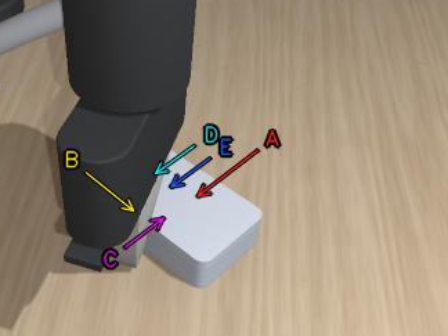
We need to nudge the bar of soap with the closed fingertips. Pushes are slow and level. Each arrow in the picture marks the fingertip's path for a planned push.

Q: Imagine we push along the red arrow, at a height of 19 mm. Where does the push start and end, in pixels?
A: From [257, 150] to [198, 195]

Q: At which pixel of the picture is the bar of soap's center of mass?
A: [179, 213]

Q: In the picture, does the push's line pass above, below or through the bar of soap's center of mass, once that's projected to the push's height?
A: Through it

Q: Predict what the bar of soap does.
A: It slides along with almost no turn.
